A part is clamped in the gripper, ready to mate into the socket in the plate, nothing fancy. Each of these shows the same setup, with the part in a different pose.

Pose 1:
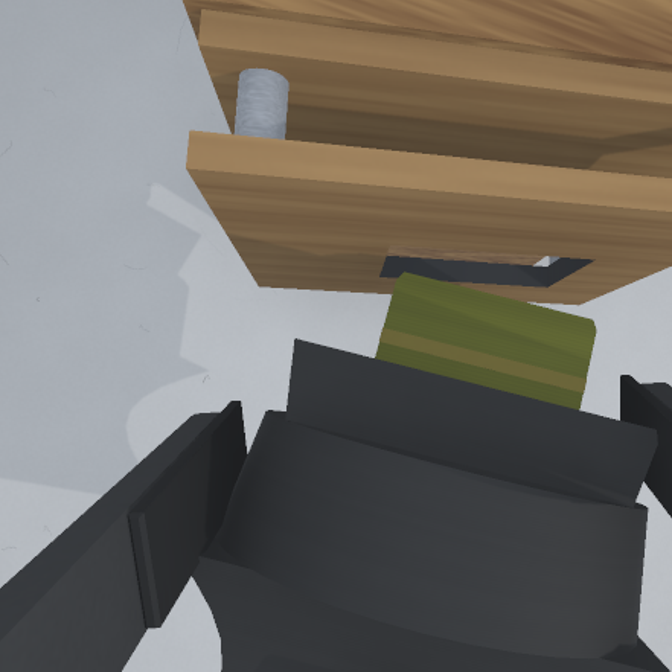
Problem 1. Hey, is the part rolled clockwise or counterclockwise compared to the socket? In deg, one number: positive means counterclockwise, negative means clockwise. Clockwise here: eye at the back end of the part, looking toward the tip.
9
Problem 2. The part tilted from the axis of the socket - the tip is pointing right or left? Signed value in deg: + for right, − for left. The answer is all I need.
13
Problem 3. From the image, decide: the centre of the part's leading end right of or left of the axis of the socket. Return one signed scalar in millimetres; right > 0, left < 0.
2.1
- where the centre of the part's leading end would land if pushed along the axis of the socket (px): [493, 267]

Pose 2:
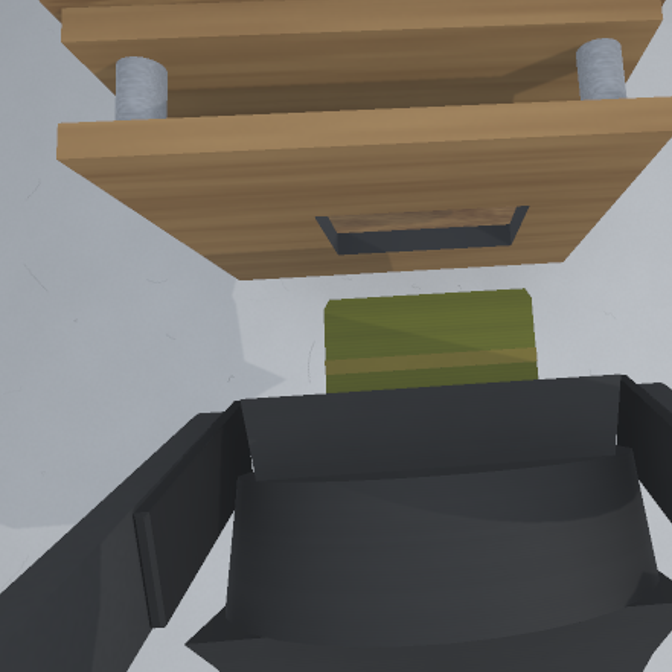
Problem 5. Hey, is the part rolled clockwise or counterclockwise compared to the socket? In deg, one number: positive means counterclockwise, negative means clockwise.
0
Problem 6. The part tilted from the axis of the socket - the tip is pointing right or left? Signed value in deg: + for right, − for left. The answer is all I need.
0
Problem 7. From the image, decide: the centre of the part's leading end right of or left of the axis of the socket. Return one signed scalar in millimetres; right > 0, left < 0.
0.0
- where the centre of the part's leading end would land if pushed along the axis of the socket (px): [424, 232]

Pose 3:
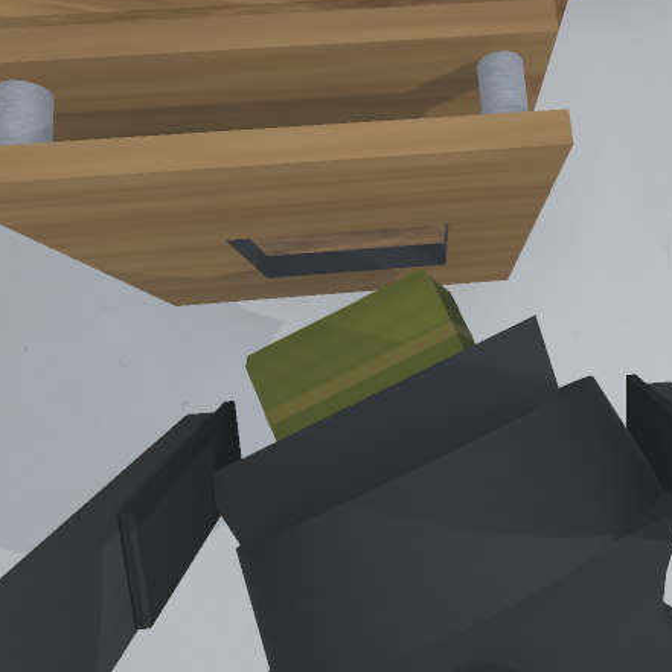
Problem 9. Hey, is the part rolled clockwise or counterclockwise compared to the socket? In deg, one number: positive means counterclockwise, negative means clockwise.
11
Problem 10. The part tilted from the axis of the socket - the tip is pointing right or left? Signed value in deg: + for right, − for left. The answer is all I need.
-20
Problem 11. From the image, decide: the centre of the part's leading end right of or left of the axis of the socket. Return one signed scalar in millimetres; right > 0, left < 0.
0.2
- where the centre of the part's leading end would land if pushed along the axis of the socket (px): [350, 257]

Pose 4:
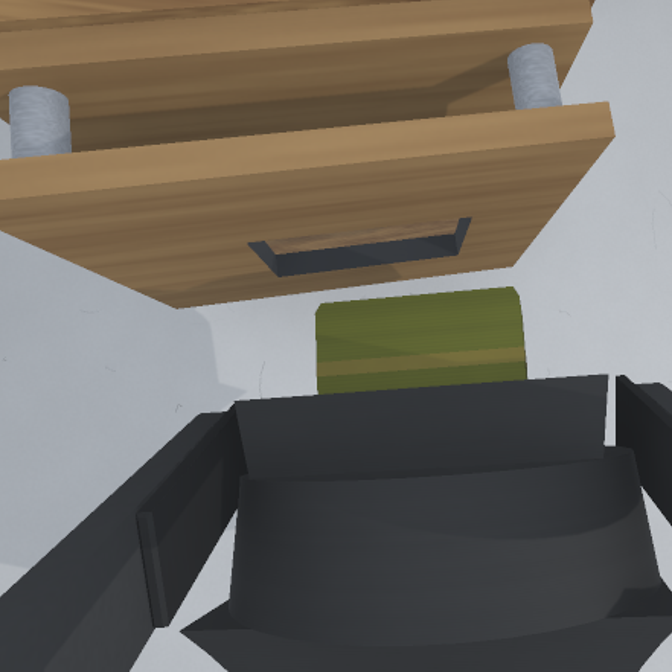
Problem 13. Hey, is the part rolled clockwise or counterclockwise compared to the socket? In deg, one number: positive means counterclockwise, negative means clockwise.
12
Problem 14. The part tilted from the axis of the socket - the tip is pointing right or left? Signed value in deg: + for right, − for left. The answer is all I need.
5
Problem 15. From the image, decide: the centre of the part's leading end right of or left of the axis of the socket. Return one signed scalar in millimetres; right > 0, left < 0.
7.8
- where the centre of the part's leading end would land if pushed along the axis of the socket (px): [419, 247]

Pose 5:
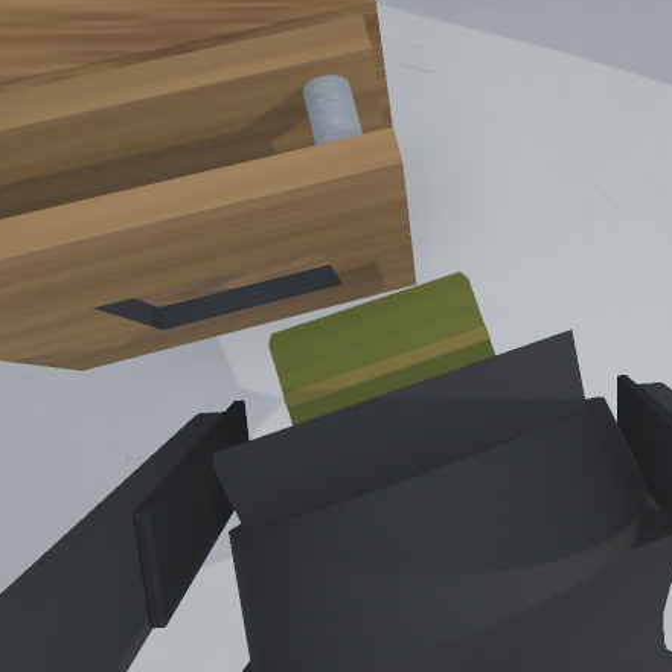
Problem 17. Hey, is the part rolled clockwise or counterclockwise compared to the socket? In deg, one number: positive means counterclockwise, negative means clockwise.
0
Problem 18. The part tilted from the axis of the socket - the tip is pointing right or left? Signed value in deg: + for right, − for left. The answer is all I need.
-4
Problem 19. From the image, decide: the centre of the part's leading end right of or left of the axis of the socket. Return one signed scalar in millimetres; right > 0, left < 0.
18.6
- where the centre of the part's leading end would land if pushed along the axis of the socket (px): [361, 265]

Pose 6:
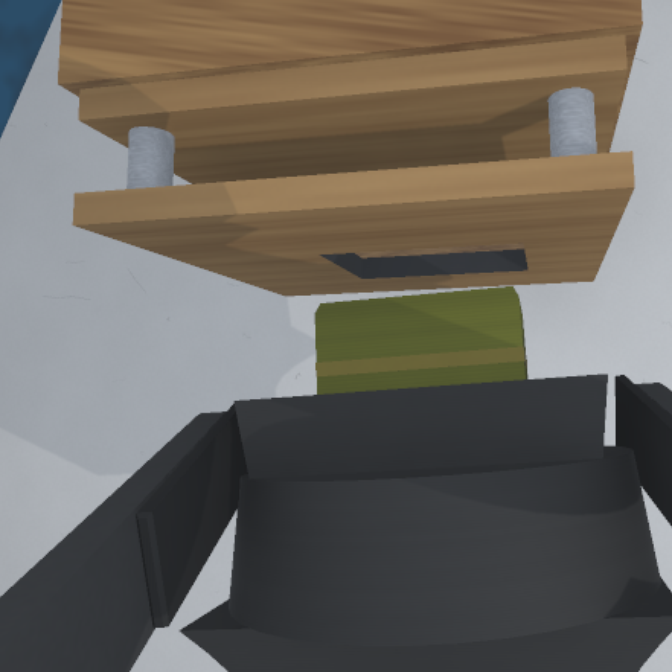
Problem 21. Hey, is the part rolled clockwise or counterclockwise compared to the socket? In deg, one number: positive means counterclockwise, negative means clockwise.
-1
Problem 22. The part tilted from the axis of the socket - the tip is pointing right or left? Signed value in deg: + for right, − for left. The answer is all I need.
-2
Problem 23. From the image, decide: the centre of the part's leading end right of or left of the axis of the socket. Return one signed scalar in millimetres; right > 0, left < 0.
-1.0
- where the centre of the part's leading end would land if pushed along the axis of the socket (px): [426, 258]
